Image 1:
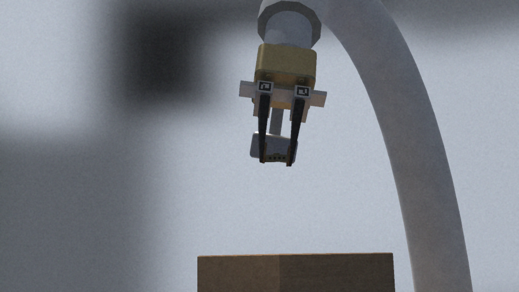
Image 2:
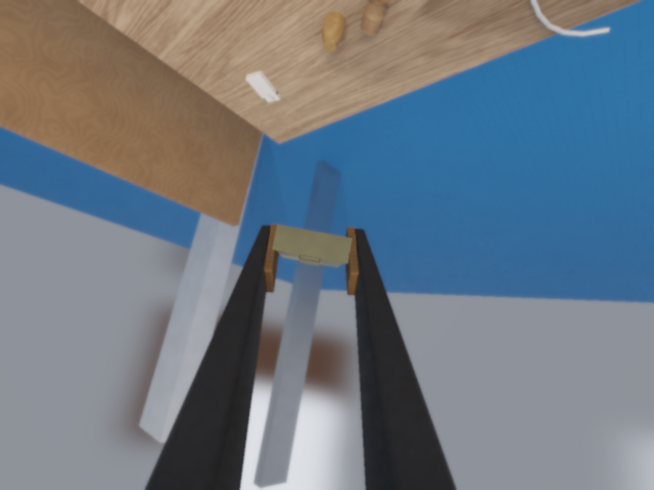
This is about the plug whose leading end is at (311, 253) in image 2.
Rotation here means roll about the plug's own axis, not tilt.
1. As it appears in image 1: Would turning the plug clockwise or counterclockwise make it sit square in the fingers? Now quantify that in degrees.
Clockwise, 8°
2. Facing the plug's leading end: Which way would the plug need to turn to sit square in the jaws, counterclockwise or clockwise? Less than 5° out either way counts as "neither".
Clockwise
